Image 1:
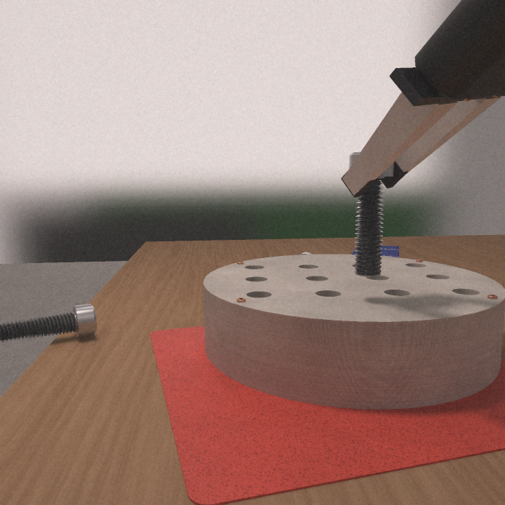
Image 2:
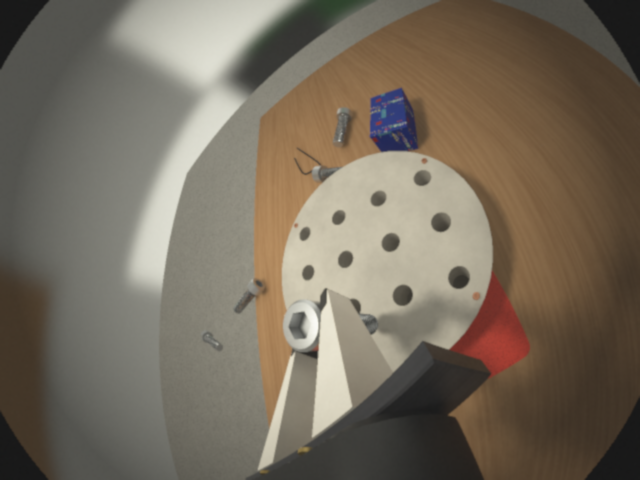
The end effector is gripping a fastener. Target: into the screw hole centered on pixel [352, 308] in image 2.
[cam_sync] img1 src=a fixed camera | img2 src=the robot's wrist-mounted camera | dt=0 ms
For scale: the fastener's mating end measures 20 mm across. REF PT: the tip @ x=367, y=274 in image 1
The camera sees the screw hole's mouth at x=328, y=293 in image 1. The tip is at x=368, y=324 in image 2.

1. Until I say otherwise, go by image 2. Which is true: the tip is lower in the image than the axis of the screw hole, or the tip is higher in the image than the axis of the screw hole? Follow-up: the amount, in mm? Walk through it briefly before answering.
Tip at x=368, y=324, screw hole at x=352, y=308
Gap along the axis ≈ 19.8 mm
Pushed straight in, it lands at x=377, y=324
Its miss has a component of 15.4 px toward the bottom of the picture
Scale that way ≈ 0.99 px/mm
Offset = 15.4 / 0.99 = 15.6 mm
Final answer: Lower, 15.6 mm

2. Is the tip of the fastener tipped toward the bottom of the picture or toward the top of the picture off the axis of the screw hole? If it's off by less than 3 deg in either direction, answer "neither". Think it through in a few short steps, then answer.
Tip at x=368, y=324
50 mm back along its center line: x=337, y=325
If it were straight, that would be at x=337, y=325
The difference has a component of 0.0 px toward the bottom of the picture
At about 1.4 px/mm, that's 0.0 / 1.4 = 0.0 mm
Its back end leans asin(0.0 / 50) = 0° that way
Final answer: neither

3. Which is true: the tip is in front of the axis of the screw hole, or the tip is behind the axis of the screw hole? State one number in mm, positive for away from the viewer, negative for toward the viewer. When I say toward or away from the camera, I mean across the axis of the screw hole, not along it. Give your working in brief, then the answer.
Image 2: tip at x=368, y=324, screw hole at x=352, y=308
Image 1: tip at x=367, y=274, screw hole at x=328, y=293
Let g be the gap along the axis, d the offset away from image 2's camera, and s the offset downward in image 2
s ≈ 15.5 mm
In image 2 it looks -16.1 mm out along the axis: 0.5 g + 0.86 d - 0.06 s = -16.1
In image 1 it looks 15.1 mm out along the axis: 0.97 g + 0.01 d - 0.25 s = 15.1
Solving: g = 19.9 mm, d = -29.2 mm
Final answer: -29.2

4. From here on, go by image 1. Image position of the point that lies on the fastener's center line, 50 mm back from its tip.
x=369, y=206

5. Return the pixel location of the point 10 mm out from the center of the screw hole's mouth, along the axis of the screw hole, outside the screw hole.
x=328, y=281

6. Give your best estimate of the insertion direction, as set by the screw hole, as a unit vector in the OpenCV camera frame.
[0.01, 0.99, 0.17]

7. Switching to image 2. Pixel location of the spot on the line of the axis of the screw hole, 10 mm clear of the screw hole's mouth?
x=347, y=307

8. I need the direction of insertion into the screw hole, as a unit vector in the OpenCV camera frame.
[0.63, 0.30, 0.72]

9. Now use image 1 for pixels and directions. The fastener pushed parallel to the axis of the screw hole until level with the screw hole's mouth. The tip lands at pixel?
x=366, y=300
